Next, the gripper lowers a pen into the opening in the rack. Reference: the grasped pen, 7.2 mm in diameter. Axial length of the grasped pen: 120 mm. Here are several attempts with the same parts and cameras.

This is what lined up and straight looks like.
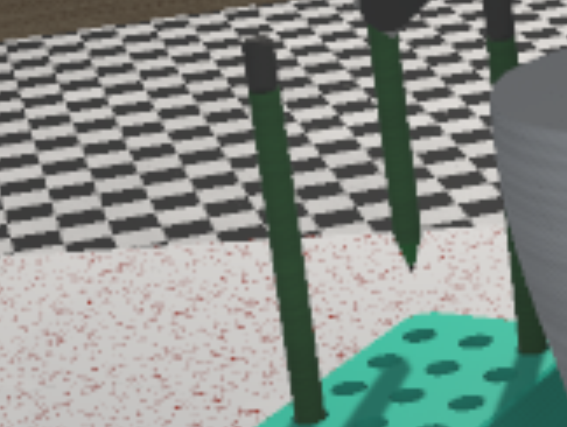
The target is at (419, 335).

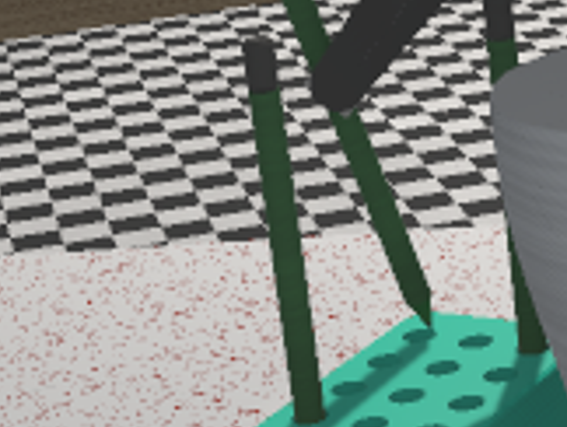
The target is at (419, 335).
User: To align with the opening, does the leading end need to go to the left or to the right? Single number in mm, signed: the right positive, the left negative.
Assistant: -3.1
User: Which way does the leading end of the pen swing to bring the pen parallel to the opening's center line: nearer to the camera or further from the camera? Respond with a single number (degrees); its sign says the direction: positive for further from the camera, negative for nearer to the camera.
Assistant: -1

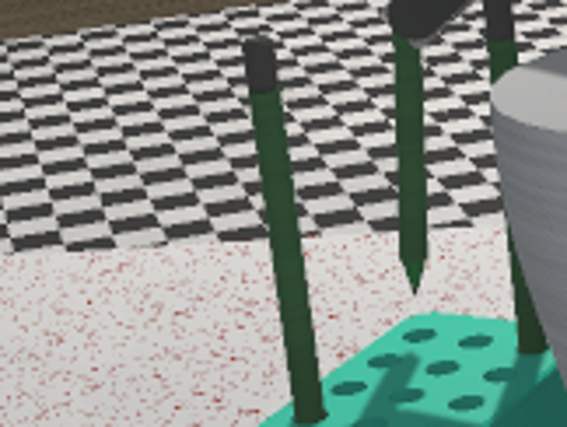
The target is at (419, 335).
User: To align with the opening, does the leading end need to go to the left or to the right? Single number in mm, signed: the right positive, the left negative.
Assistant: -0.1
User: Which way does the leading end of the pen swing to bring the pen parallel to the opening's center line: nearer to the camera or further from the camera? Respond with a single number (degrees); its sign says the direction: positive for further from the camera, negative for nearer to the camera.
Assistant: 10

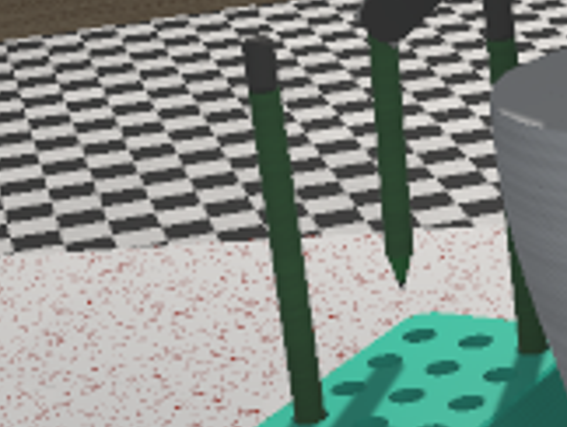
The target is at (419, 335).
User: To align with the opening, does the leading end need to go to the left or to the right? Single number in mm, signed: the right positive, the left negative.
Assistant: 3.0
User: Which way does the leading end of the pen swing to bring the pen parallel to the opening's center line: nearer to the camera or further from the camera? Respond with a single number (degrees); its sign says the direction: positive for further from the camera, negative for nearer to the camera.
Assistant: 9

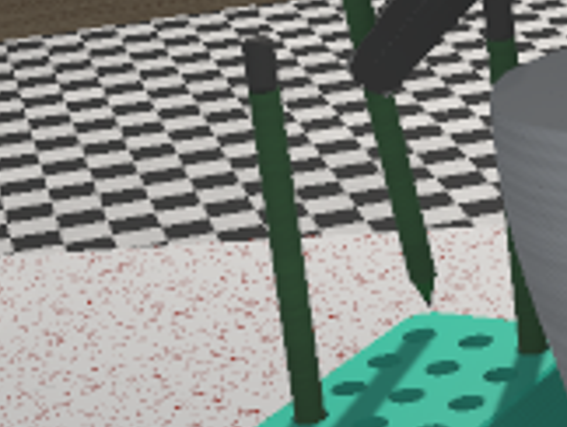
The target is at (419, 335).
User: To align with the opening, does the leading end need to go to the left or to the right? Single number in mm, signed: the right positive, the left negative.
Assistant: -3.5
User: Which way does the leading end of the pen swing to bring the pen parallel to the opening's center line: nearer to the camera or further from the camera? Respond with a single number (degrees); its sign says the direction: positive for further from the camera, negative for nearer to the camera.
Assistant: -8

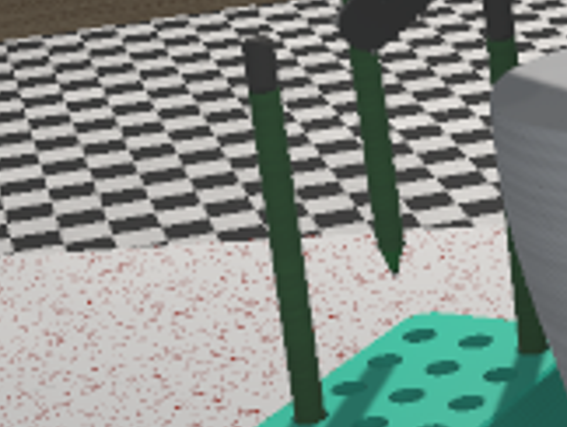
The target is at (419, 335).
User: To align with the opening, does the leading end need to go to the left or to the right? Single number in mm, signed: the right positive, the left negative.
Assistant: 4.2
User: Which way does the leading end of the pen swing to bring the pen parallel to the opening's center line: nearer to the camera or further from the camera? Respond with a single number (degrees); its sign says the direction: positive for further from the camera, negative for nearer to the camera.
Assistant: -4

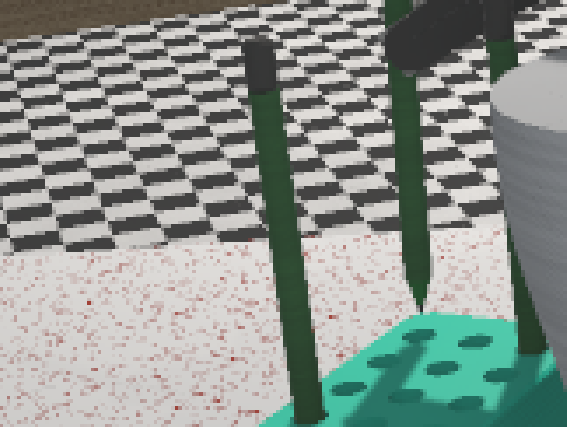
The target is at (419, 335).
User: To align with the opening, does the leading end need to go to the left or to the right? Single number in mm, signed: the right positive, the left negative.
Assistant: -1.1
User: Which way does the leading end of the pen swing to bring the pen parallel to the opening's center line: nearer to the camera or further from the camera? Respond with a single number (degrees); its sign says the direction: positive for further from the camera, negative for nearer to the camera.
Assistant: 10
